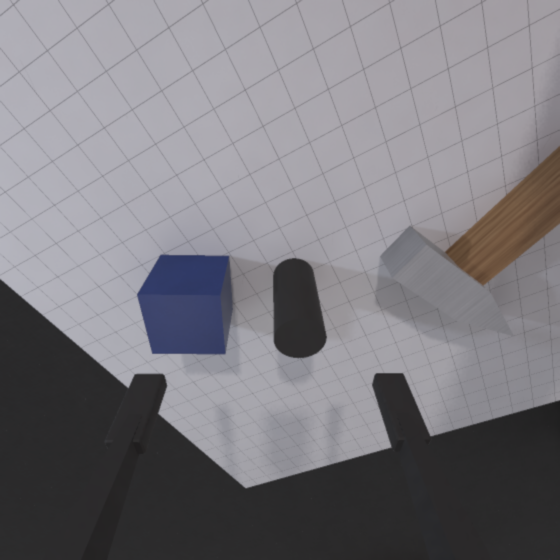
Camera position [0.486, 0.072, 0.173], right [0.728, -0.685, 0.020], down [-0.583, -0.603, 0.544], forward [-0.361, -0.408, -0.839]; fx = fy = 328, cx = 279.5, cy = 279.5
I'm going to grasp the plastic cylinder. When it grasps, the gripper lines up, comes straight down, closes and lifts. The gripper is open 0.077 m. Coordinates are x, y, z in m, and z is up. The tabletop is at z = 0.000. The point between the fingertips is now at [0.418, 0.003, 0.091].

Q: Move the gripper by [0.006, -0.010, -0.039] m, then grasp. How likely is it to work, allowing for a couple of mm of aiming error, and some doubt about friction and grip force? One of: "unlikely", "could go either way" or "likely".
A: could go either way

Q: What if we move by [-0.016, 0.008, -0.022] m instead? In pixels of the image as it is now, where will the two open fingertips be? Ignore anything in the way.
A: [142, 346] and [319, 346]

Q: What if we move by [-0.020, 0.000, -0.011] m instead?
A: [144, 381] and [327, 381]

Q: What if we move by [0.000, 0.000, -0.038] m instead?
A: [188, 314] and [352, 314]

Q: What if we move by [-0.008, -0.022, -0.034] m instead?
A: [212, 354] and [367, 354]

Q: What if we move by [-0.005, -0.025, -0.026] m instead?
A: [218, 365] and [379, 365]

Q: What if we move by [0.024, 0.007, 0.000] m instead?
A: [193, 335] and [420, 335]
